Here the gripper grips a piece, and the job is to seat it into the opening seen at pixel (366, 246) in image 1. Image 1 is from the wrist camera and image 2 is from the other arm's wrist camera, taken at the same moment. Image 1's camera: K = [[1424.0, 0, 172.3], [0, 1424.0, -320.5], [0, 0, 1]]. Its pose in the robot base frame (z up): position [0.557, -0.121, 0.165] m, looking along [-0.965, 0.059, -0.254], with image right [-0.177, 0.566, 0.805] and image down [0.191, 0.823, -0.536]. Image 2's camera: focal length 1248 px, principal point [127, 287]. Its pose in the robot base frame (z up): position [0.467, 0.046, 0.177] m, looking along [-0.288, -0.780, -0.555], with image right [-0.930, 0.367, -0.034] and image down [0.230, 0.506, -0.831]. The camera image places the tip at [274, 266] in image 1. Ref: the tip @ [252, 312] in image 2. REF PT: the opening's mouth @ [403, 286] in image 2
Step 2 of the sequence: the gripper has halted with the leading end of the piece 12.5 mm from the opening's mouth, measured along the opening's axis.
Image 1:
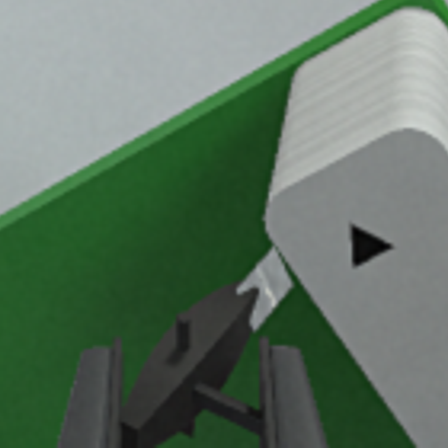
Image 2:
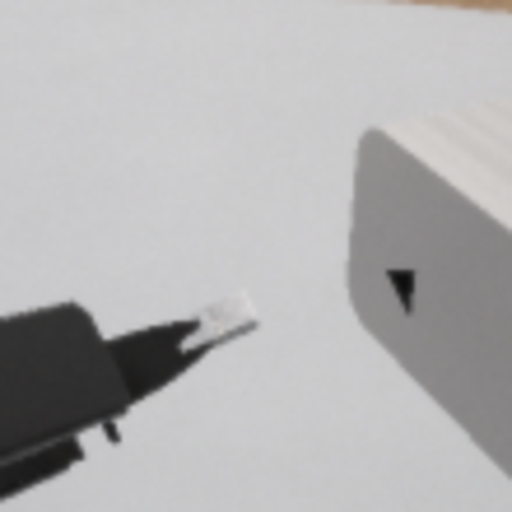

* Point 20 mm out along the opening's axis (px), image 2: [226, 334]
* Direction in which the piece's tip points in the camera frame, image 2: [0.91, -0.42, -0.06]
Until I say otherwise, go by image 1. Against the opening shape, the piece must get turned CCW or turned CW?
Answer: CCW
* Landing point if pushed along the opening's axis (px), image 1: [285, 204]
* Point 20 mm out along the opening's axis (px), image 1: [357, 356]
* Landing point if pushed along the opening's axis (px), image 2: [354, 285]
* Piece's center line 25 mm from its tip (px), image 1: [149, 413]
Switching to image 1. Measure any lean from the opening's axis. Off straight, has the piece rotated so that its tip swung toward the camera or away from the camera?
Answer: Toward the camera
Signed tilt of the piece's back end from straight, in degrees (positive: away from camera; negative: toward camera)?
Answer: +6°
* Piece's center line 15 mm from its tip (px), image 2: [126, 369]
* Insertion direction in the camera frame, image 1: [0.18, -0.19, 0.97]
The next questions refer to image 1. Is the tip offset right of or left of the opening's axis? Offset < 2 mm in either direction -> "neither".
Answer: Left
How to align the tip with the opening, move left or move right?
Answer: Right
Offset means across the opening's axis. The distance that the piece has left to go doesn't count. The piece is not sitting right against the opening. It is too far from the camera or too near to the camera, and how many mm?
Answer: Too near to the camera, by 3 mm.
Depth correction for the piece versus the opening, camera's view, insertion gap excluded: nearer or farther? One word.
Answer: farther
